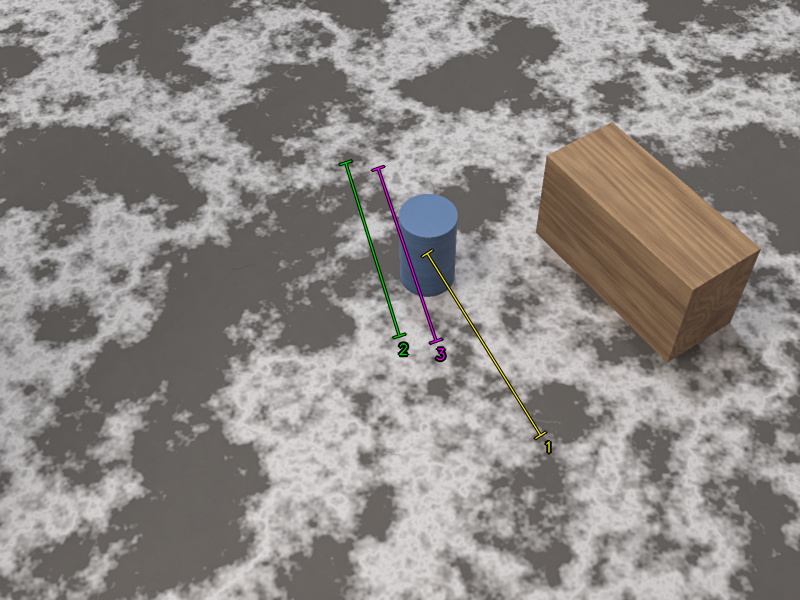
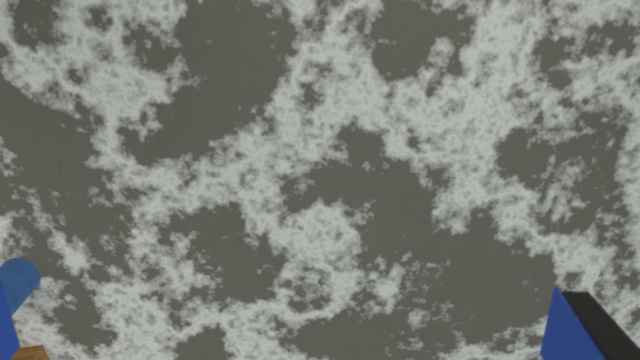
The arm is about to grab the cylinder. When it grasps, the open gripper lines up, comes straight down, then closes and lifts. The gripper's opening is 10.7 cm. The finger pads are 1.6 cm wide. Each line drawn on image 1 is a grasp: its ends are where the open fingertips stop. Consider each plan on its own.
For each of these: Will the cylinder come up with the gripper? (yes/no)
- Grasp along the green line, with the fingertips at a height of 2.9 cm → no
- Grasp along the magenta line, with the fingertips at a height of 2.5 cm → yes
